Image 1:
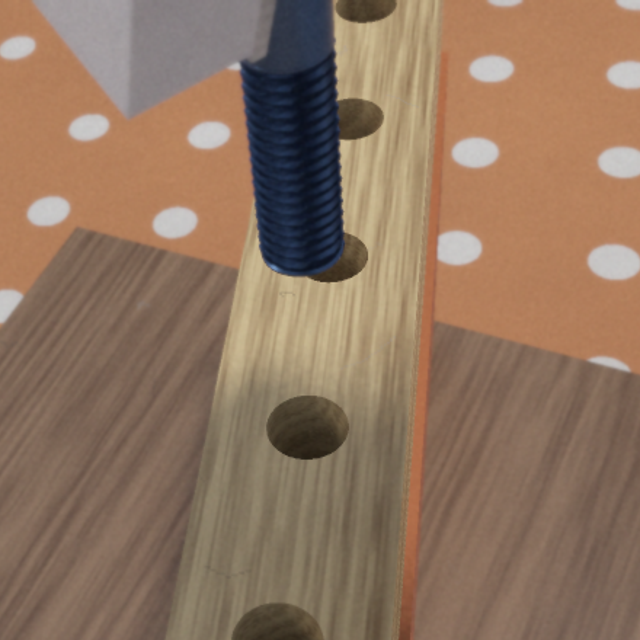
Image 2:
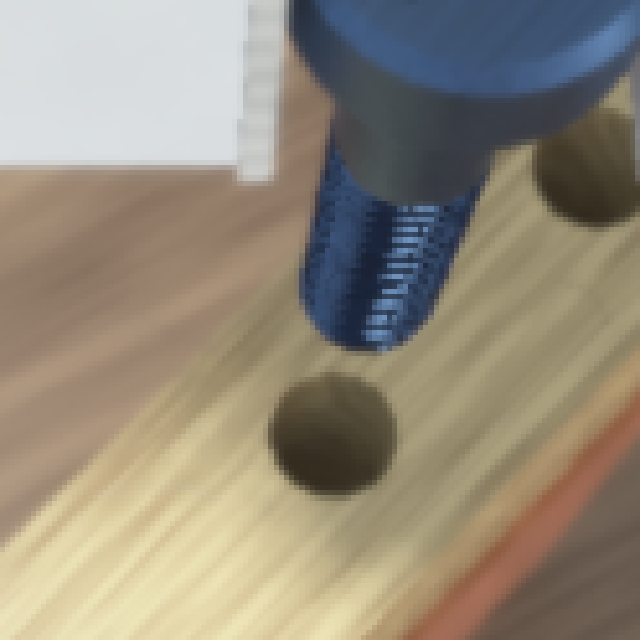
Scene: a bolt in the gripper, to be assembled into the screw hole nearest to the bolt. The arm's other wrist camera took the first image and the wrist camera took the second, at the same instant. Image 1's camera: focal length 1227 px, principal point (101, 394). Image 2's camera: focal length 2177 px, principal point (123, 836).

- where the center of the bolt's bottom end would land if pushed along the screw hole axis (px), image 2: (324, 432)
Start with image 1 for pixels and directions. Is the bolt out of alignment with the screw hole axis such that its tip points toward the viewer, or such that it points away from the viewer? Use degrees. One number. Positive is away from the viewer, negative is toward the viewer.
-2
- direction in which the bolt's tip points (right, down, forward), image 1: [0.18, 0.66, 0.73]
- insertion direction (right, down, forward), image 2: [0.00, 0.12, 0.99]
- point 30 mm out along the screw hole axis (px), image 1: (294, 225)
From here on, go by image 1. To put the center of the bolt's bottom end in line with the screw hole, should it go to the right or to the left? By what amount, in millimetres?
0.6 mm left
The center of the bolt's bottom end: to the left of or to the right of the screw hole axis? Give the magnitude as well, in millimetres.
0.6 mm right
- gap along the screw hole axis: 26.6 mm
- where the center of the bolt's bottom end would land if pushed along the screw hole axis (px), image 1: (312, 425)
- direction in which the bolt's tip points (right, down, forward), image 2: [0.01, 0.09, 1.00]
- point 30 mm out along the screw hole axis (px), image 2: (385, 270)
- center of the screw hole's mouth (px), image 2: (333, 435)
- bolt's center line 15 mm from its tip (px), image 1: (292, 119)
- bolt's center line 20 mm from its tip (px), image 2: (411, 147)
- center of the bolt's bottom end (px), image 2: (367, 289)
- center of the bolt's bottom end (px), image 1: (302, 250)
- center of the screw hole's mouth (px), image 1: (307, 426)
